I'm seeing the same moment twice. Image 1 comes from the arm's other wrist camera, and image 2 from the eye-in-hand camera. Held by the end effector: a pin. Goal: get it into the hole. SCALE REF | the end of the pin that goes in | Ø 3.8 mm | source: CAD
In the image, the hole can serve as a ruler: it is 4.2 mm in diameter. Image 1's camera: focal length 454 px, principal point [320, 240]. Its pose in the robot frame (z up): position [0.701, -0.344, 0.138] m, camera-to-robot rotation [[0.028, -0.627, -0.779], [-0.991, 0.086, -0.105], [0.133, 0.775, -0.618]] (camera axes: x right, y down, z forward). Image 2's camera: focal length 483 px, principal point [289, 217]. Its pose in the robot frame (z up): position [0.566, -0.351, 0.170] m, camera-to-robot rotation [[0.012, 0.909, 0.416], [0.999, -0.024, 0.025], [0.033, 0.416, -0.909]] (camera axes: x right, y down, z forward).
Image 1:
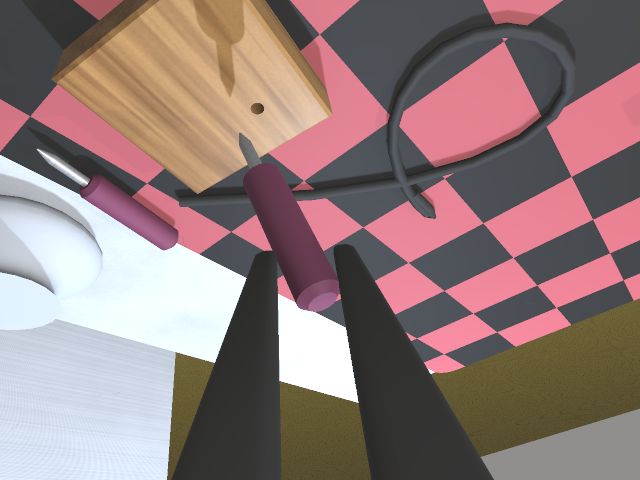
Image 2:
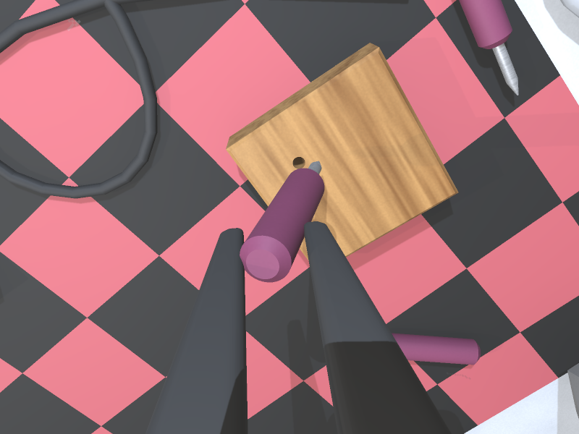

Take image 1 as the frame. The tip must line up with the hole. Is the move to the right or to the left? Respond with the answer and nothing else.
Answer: right

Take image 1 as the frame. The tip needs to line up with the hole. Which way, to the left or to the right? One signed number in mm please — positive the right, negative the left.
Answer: +5.7

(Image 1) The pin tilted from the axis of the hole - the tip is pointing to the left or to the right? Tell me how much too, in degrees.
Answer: left, 15°

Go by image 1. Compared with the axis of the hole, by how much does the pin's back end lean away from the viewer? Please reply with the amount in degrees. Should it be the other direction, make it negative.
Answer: -1

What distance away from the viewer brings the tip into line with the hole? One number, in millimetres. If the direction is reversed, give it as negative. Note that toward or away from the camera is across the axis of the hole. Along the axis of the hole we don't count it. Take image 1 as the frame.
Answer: -3.1

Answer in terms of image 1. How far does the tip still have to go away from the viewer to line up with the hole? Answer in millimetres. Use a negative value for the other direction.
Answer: -3.1
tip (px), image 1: [239, 133]
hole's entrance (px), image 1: [257, 108]
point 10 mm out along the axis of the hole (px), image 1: [259, 128]
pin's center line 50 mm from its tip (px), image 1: [299, 255]
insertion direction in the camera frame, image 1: [-0.13, -0.77, 0.62]
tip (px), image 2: [318, 161]
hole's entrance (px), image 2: [298, 162]
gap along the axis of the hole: 7.9 mm
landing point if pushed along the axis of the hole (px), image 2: [316, 154]
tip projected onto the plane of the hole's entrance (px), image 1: [239, 117]
